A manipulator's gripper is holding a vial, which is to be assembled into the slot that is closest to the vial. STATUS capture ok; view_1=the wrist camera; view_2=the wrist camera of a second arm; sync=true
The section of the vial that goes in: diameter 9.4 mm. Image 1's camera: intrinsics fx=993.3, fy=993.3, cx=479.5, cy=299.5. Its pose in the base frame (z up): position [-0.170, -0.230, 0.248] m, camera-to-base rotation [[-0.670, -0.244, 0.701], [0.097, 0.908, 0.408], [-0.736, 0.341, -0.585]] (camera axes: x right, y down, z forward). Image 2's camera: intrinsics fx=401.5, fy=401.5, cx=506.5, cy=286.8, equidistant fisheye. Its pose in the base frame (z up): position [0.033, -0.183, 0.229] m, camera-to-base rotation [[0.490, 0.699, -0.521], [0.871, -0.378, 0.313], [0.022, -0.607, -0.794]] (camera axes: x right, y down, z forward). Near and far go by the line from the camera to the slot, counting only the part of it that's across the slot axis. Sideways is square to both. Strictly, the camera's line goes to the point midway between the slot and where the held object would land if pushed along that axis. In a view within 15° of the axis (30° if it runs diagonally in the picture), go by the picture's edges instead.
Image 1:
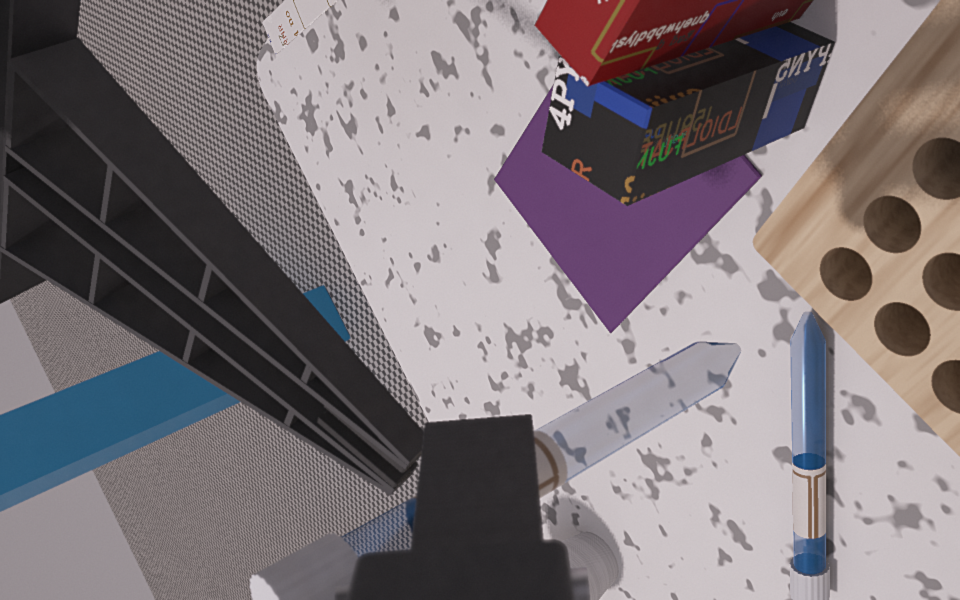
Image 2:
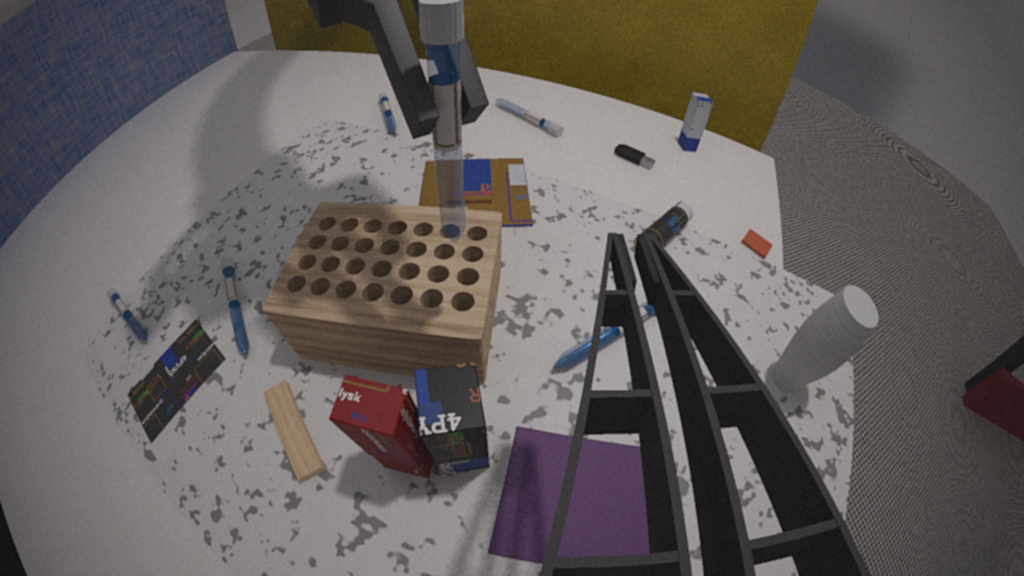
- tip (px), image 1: (735, 349)
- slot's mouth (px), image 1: (845, 274)
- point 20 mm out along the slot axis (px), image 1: (792, 307)
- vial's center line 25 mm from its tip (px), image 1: (643, 402)
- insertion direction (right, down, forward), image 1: [0.74, -0.34, 0.58]
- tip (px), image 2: (454, 240)
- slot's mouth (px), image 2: (462, 301)
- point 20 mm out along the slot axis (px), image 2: (459, 275)
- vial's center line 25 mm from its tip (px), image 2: (451, 194)
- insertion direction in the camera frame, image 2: [-0.02, 0.61, 0.79]
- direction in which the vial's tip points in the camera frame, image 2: [-0.05, 0.58, 0.82]
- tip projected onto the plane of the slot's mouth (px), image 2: (461, 299)
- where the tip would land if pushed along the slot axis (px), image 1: (852, 275)
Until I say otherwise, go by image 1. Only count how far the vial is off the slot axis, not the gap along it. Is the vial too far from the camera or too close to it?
Too close to the camera, by 1 mm.
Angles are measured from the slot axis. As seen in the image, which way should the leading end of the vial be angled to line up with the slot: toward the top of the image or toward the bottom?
top
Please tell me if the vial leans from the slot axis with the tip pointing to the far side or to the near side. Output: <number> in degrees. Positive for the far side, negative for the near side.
-2
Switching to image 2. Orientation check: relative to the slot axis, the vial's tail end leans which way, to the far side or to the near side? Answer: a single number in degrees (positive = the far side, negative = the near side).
-2
